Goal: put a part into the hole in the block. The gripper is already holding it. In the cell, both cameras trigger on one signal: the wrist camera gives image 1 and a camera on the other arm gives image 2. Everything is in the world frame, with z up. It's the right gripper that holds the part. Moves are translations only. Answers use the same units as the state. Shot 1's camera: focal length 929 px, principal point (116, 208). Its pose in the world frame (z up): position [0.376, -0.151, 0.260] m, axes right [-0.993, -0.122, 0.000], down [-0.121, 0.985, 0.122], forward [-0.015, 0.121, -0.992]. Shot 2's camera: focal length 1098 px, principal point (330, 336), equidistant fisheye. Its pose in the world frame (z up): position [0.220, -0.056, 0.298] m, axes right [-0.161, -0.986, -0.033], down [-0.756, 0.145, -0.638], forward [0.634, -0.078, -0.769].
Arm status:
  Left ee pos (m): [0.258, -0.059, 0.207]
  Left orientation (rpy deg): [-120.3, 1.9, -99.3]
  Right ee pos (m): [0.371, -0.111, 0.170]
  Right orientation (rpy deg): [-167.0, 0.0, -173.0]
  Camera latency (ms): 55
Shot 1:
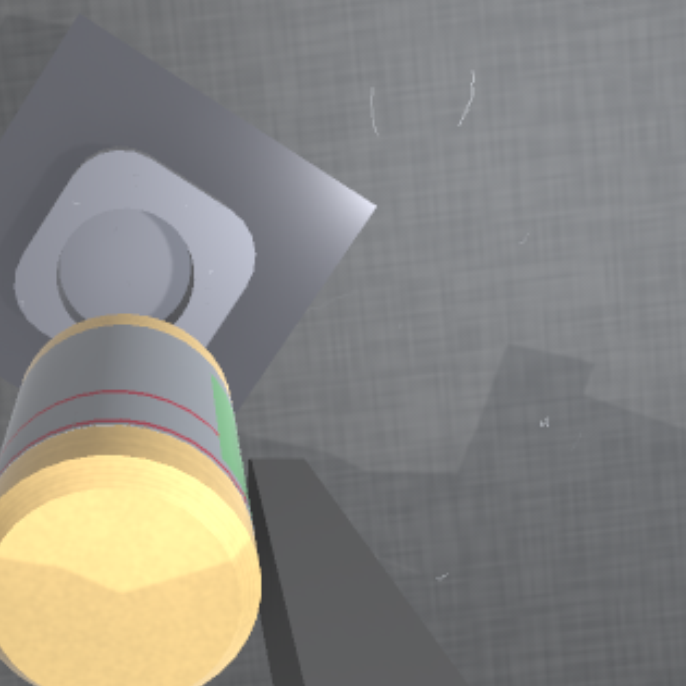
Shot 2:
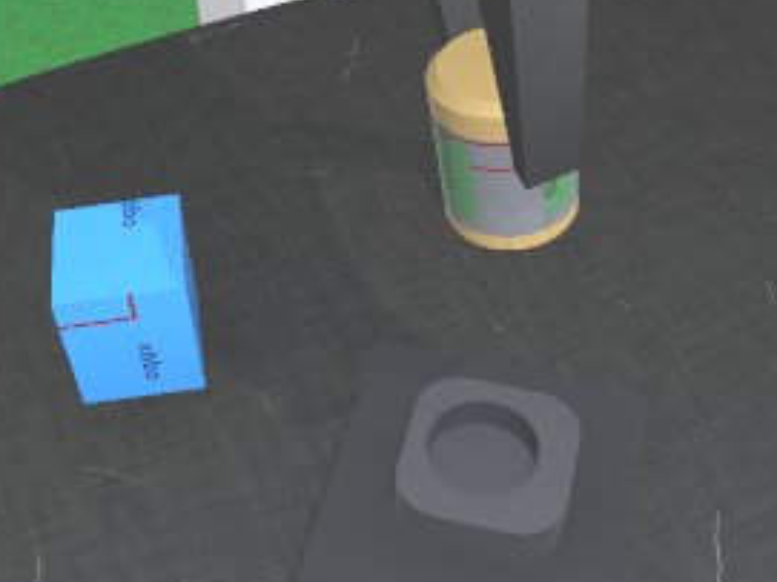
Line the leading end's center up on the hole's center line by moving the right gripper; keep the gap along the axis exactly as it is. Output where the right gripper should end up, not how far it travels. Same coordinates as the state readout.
[0.370, -0.111, 0.170]
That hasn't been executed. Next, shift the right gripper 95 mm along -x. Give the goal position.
[0.276, -0.111, 0.170]
